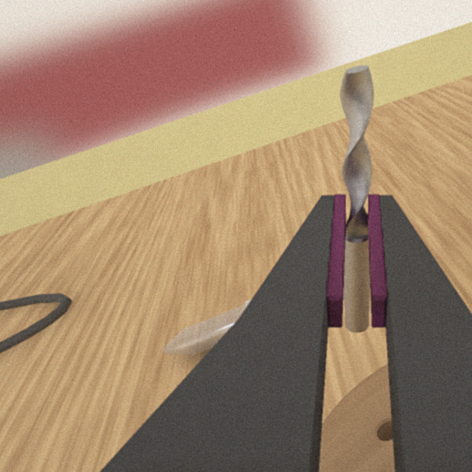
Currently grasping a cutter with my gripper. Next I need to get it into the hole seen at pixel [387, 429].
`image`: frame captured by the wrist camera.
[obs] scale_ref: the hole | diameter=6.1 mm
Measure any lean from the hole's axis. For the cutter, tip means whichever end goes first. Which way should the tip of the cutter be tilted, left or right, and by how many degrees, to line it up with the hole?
Right, 17 degrees
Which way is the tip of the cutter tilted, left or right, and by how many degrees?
Left, 17 degrees
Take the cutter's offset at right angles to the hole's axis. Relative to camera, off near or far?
Far
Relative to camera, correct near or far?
Near
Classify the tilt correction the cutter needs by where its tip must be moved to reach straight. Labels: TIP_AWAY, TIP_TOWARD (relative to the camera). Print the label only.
TIP_TOWARD
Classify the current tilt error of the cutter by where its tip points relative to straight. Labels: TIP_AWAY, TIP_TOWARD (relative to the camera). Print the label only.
TIP_AWAY
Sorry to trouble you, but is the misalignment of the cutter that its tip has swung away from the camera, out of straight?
Yes
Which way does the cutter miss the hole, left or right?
right
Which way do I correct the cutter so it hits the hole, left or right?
left
